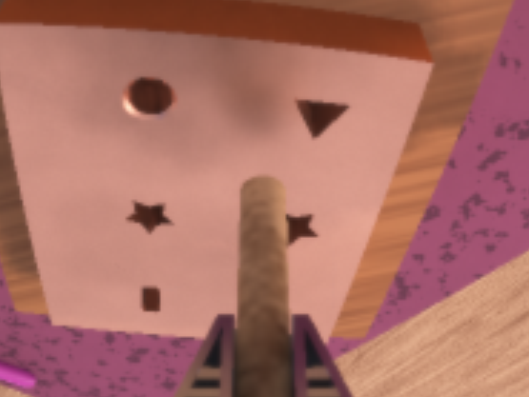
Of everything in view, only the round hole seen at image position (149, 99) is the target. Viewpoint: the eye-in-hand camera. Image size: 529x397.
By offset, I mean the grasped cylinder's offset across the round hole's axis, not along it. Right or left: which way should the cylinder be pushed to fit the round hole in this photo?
It should be pushed to the left.
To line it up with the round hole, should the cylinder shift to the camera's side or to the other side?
the camera's side
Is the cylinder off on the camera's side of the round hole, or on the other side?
the other side
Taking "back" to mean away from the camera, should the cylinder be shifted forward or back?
forward
